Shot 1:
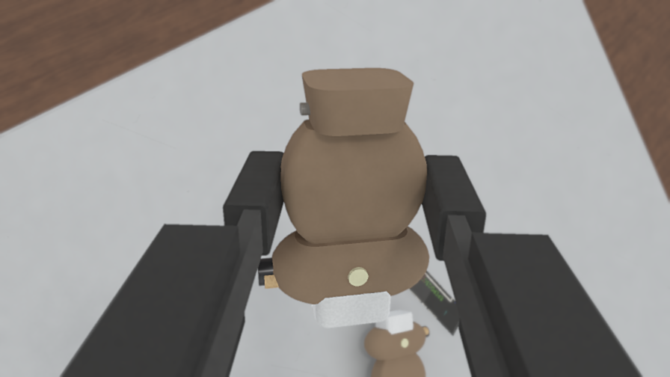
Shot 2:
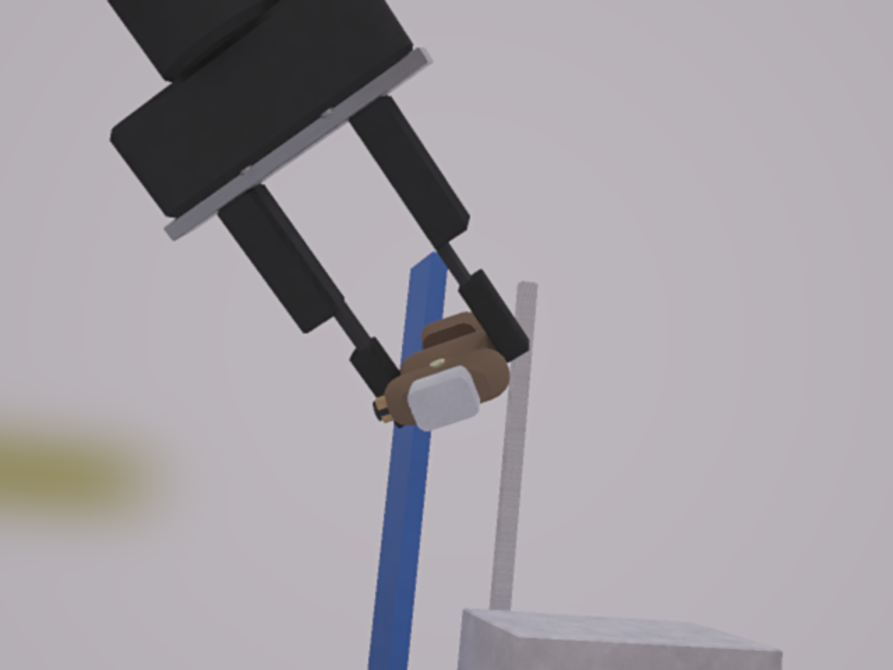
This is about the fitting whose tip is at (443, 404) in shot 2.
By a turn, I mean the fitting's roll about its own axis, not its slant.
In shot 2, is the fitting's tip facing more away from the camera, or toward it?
Toward
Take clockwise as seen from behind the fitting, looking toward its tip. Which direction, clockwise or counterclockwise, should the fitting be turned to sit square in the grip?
Clockwise
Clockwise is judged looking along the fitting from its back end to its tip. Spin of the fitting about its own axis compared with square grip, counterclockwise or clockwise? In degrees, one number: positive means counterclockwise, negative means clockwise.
13.0
